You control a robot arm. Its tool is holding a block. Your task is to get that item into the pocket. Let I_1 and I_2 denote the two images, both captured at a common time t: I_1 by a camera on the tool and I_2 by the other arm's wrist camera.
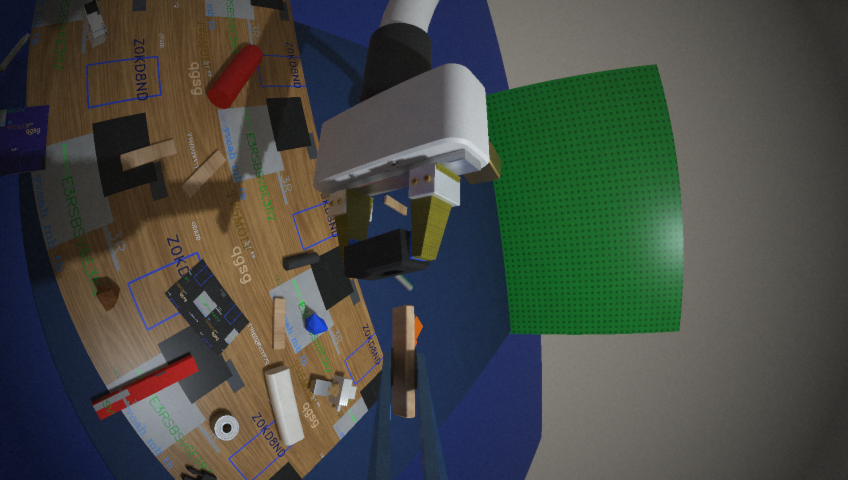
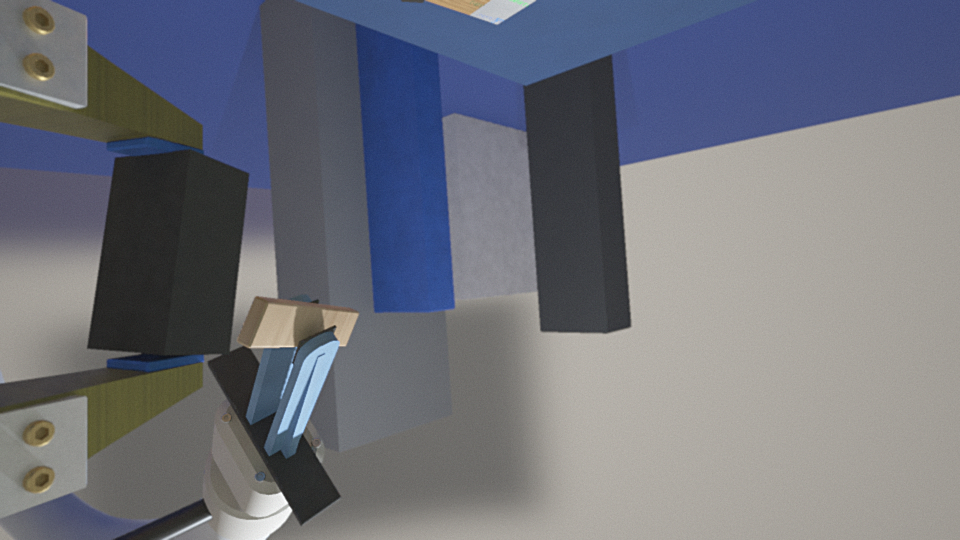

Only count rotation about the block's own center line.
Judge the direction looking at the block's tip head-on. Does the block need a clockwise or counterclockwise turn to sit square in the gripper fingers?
clockwise
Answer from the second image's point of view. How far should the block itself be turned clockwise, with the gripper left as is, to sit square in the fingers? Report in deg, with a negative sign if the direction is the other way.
+29
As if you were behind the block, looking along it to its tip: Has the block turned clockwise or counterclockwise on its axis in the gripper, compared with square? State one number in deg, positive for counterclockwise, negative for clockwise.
-29
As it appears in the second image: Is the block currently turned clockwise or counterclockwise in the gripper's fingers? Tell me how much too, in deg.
counterclockwise, 29°
